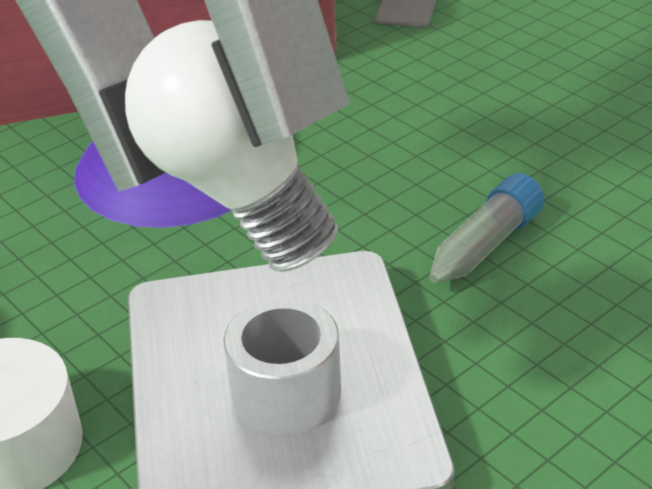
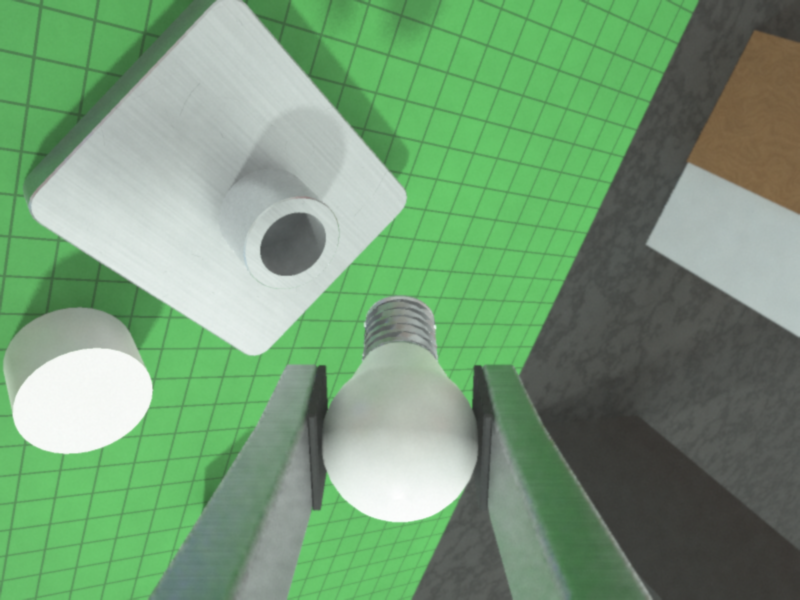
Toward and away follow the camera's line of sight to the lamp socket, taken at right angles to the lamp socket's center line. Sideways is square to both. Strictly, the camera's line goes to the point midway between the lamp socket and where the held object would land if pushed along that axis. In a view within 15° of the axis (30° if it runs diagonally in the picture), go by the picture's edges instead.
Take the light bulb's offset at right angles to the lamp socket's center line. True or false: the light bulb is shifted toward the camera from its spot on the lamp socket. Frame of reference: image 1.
True
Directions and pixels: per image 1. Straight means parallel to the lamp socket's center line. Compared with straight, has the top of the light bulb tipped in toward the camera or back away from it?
It has tipped 14.1 degrees back away from the camera.
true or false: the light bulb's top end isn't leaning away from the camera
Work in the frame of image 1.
false
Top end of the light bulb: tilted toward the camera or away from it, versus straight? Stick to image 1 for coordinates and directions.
Away
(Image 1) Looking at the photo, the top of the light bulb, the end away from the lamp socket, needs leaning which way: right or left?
right
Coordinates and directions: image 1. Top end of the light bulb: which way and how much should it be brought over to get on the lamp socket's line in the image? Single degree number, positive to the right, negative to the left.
27.5°
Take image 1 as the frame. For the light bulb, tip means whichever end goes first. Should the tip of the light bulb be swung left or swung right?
It should be swung left.
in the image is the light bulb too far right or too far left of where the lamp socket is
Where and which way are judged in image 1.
too far right
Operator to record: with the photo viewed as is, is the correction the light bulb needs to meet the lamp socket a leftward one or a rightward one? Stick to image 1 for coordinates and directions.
Leftward
